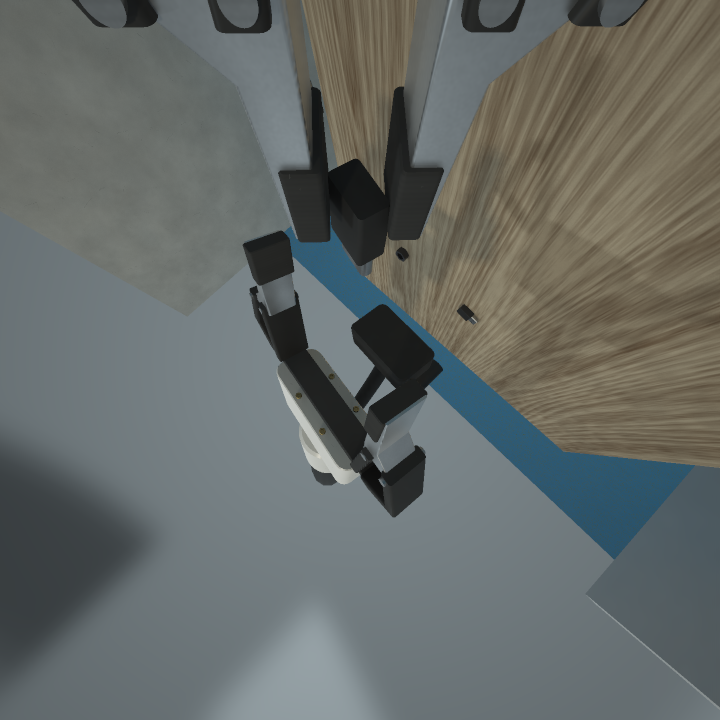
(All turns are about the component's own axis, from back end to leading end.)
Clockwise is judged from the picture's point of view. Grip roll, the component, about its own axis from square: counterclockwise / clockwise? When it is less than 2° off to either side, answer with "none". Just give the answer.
counterclockwise
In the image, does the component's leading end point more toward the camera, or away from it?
away
